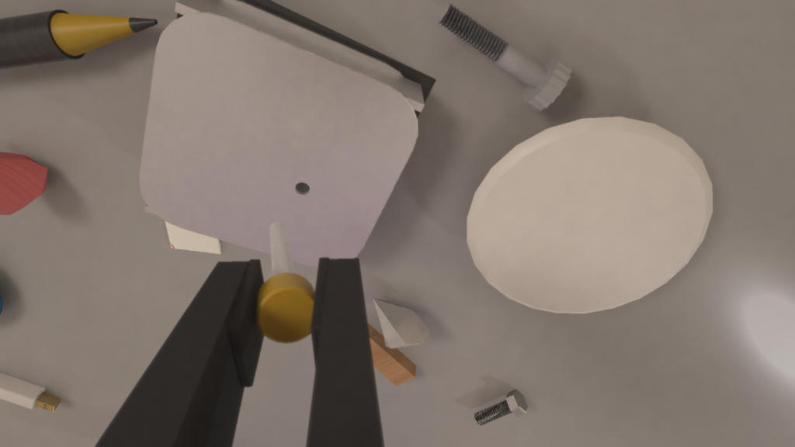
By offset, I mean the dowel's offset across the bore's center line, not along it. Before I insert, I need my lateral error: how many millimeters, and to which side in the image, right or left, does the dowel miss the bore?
5 mm, left
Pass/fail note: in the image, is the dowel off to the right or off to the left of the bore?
Off to the left
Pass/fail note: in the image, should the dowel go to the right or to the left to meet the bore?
To the right
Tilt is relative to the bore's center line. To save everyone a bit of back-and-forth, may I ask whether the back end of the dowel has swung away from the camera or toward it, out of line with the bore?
Toward
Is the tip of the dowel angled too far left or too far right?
Too far left
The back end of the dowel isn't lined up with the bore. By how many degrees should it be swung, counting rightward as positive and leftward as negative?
-6°
